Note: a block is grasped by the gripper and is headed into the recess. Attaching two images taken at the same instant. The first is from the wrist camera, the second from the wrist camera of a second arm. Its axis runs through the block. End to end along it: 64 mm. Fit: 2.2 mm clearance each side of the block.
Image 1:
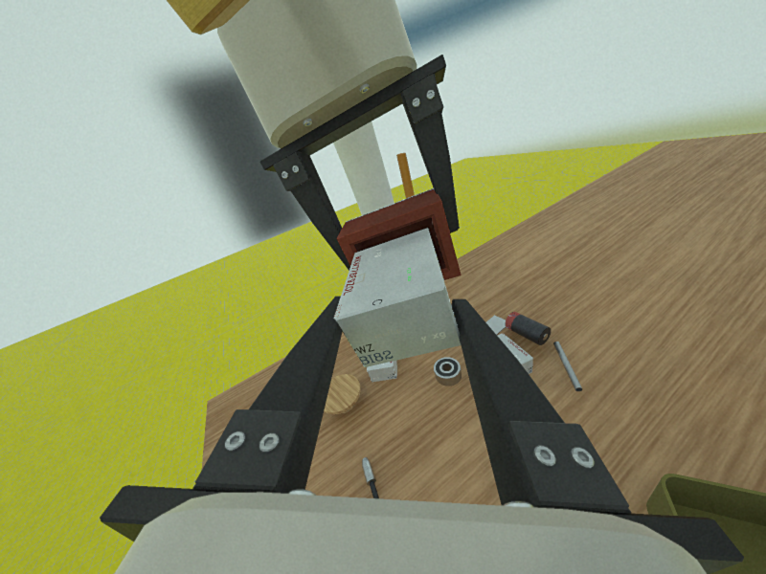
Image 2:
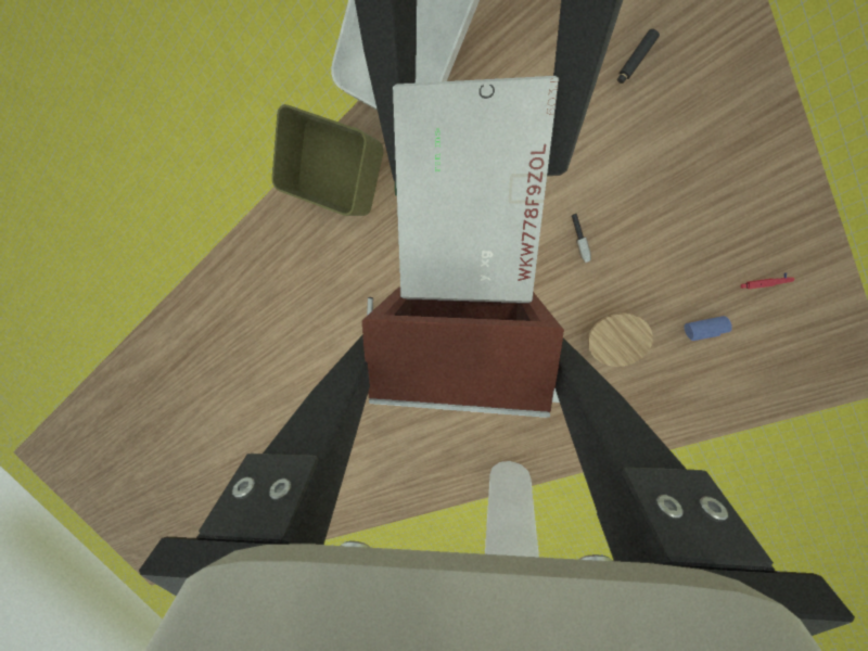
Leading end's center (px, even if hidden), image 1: (399, 262)
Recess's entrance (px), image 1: (400, 257)
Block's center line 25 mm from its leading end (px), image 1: (399, 283)
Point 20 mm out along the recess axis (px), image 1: (401, 273)
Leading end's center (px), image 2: (465, 291)
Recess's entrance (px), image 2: (461, 302)
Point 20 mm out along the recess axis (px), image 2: (463, 252)
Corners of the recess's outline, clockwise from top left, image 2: (410, 290), (518, 294), (533, 319), (390, 313)
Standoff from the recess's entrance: 5 mm
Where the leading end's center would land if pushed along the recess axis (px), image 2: (465, 302)
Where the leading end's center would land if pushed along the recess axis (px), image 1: (398, 259)
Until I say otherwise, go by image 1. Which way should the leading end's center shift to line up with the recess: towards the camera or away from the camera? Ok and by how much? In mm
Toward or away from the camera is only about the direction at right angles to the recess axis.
1 mm towards
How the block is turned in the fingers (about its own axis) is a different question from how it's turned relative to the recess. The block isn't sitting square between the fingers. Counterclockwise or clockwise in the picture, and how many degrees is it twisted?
Counterclockwise, 21°
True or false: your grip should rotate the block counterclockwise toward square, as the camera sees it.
False
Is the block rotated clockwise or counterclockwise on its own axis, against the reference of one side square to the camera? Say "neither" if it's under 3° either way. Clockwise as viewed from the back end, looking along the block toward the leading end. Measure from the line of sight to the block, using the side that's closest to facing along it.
Counterclockwise
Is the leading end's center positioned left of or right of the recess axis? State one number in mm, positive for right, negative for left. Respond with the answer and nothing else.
-1
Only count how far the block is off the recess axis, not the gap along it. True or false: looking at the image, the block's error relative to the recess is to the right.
False
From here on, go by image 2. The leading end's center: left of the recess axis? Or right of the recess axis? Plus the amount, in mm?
1 mm right
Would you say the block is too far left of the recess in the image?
No
